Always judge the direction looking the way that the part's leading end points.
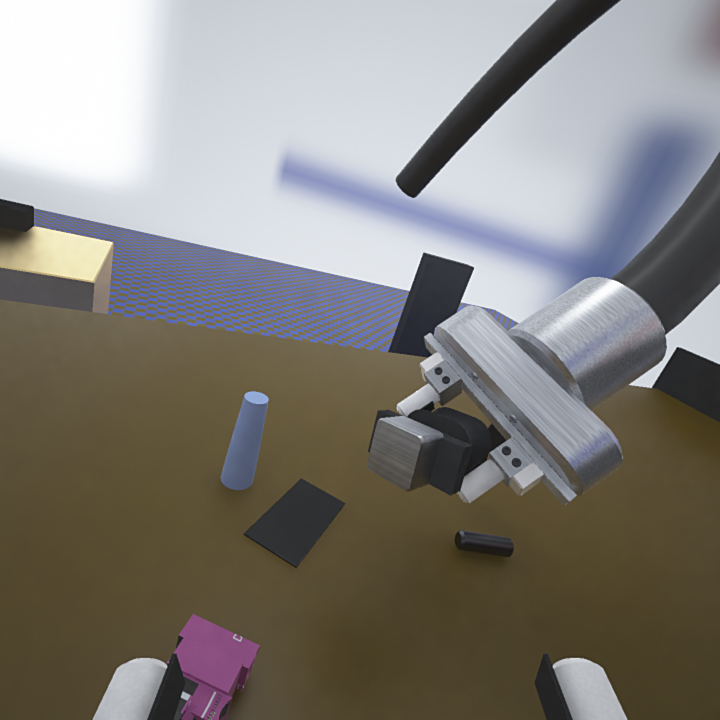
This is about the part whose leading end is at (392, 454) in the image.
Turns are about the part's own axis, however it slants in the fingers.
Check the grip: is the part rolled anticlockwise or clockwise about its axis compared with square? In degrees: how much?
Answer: 29° clockwise

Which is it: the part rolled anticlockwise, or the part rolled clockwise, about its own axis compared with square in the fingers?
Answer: clockwise
